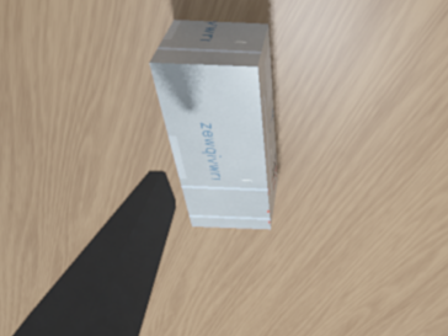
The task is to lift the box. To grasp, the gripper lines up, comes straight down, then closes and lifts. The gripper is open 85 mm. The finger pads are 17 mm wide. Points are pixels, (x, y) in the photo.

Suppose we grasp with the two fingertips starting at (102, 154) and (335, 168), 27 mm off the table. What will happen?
The fingers miss it, and close on air.
